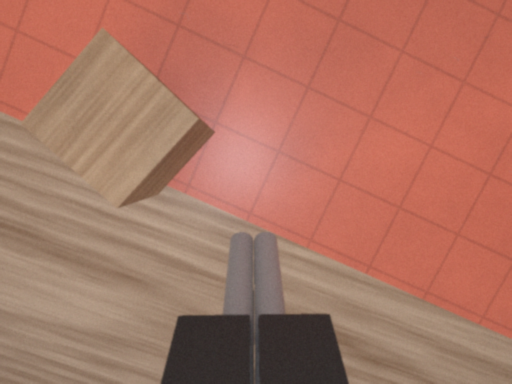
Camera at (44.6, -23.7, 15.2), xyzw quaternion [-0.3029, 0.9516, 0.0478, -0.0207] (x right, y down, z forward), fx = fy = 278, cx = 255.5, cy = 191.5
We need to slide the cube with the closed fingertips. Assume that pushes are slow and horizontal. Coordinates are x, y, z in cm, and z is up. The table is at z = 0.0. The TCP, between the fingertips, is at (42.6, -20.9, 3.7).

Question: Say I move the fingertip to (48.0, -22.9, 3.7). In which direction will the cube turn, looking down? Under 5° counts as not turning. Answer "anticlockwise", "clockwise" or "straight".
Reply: anticlockwise

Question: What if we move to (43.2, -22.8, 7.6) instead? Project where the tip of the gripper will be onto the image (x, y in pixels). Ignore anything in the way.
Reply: (276, 222)

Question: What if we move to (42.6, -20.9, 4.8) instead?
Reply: (253, 253)

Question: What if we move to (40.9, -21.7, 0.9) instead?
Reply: (289, 236)

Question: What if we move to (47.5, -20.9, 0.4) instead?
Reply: (178, 175)

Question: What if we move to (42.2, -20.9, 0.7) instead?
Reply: (260, 232)
